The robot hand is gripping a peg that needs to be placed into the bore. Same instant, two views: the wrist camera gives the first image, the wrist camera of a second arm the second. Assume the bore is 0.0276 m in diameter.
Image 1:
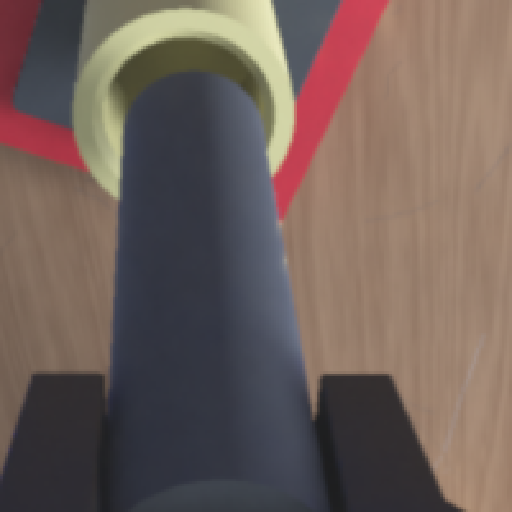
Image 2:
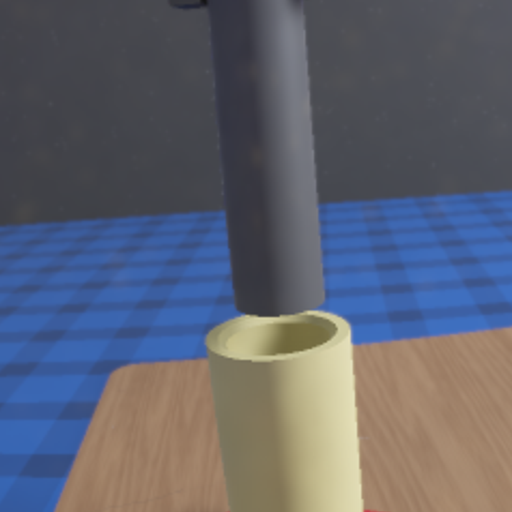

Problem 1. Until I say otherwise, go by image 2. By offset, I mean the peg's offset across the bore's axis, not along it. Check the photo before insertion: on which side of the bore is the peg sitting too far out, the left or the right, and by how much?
The right, 1.3 mm
